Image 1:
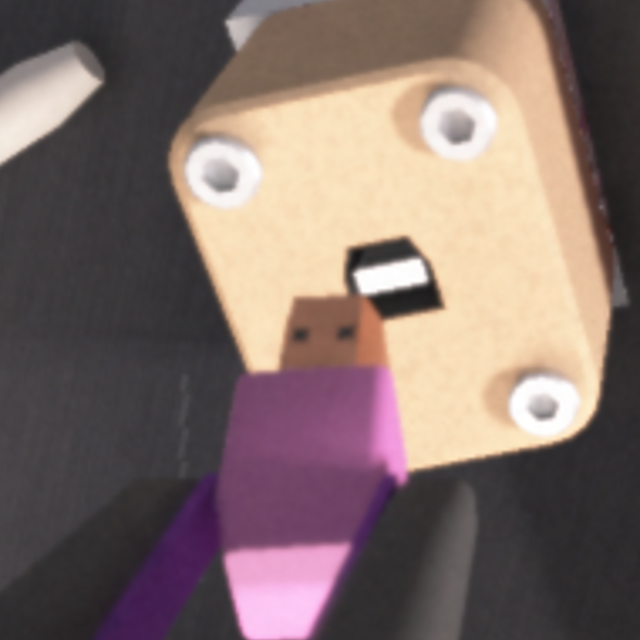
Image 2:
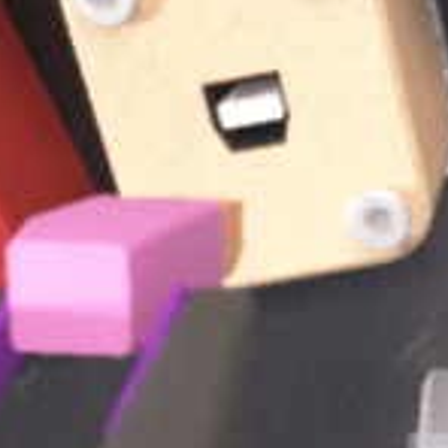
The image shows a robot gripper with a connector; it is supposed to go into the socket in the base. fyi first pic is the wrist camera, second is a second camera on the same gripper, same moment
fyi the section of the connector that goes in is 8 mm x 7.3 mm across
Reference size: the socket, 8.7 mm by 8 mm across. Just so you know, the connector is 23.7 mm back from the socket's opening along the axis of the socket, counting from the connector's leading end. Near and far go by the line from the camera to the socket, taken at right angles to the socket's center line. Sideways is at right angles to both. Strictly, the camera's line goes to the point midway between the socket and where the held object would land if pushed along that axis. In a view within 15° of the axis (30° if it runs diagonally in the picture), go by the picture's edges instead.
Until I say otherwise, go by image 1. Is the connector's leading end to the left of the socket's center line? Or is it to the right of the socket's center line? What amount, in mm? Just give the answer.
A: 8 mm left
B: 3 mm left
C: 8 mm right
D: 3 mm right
B
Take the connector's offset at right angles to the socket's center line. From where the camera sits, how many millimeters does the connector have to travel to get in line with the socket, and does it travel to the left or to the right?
3 mm, to the right
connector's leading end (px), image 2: (203, 236)
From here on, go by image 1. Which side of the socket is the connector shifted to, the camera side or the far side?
The camera side, 5 mm.
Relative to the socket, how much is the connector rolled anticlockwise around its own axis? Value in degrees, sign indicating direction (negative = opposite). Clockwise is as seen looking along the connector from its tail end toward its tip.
-11
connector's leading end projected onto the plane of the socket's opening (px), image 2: (254, 164)
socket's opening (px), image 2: (249, 113)
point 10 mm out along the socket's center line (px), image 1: (372, 324)
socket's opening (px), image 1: (389, 279)
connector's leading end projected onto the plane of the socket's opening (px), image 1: (381, 223)
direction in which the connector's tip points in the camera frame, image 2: [0.12, -0.22, 0.97]
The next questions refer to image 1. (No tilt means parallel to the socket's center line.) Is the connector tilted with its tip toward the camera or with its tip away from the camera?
It's tilted 7° with its tip toward the camera.
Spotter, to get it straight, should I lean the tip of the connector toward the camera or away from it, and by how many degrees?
Away from the camera, 7°
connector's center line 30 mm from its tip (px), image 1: (305, 573)
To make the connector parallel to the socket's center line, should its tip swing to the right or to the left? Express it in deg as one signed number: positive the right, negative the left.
9
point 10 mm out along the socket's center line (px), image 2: (228, 138)
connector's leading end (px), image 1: (335, 330)
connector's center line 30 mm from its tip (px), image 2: (79, 293)
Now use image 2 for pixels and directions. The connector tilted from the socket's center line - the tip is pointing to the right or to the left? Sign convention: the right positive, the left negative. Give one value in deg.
5
